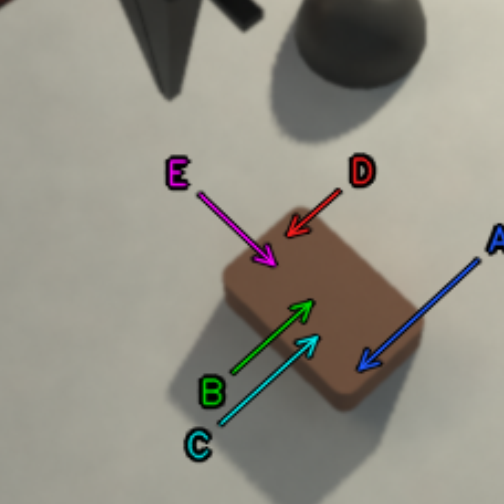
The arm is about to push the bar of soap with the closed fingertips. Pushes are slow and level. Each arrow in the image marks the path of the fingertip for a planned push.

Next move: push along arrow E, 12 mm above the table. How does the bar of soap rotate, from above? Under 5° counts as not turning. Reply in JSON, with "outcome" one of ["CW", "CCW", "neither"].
{"outcome": "neither"}
